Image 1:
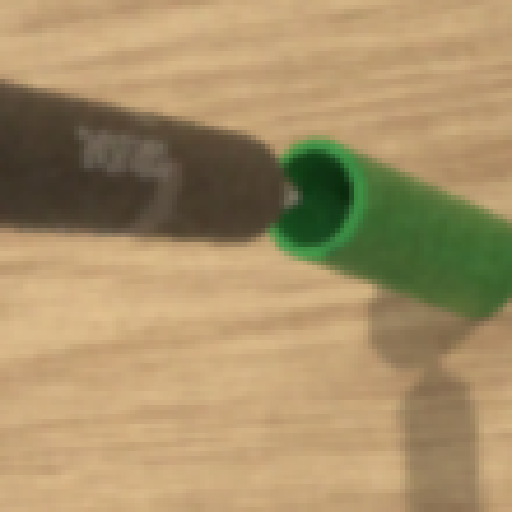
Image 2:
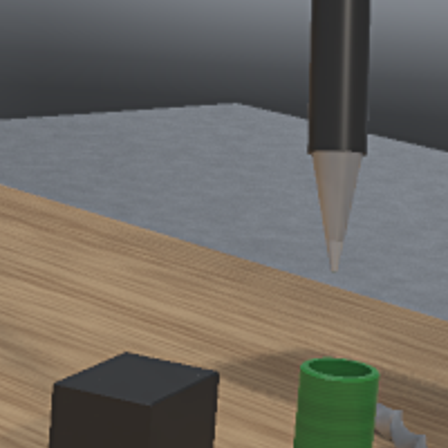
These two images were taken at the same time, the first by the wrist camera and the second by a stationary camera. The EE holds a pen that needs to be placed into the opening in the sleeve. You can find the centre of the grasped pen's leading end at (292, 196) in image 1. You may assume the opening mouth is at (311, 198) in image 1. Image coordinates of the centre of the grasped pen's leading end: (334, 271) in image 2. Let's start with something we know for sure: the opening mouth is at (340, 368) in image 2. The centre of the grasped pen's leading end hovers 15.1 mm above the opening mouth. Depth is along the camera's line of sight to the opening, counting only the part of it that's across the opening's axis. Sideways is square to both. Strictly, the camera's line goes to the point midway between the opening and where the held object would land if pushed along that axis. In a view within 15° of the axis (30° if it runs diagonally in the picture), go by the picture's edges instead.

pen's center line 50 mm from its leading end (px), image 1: (129, 174)
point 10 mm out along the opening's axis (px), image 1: (265, 180)
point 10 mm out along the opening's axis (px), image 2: (345, 311)
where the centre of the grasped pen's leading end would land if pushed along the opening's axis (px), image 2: (326, 356)
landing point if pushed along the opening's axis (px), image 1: (361, 223)
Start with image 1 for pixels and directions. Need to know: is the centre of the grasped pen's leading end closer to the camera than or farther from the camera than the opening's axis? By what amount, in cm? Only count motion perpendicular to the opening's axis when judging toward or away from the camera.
closer, 0.7 cm
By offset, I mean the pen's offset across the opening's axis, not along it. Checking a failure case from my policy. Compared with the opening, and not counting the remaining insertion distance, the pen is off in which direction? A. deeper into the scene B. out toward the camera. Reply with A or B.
B
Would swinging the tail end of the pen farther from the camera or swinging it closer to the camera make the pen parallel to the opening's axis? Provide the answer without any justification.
farther
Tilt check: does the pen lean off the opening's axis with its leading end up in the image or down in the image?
up
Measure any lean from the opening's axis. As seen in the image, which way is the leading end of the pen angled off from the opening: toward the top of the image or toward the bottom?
top
